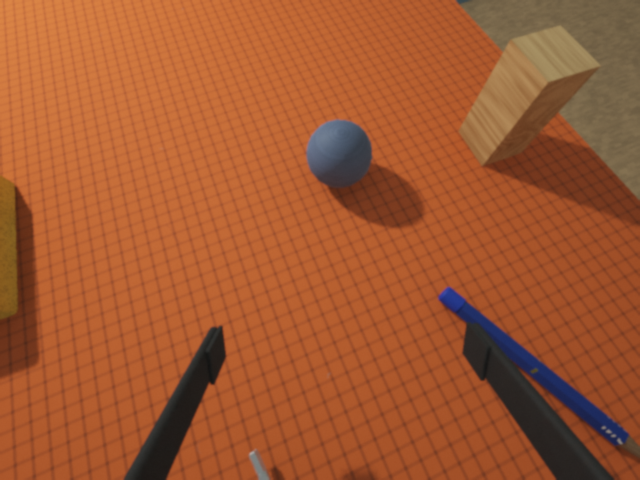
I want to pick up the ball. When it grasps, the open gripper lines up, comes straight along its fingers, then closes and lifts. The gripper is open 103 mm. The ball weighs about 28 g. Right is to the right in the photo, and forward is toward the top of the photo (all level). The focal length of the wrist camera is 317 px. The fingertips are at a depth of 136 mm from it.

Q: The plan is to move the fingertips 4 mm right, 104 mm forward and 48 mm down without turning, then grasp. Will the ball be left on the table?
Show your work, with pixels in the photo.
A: Open fingertips: [266, 190] and [414, 188]
Their height above the table: 10 mm
Way in: clear.
The fingers overlap it by 12 mm from their tips.
They meet a corner or a slope.
That's too steep for friction to hold.
Answer: Yes.
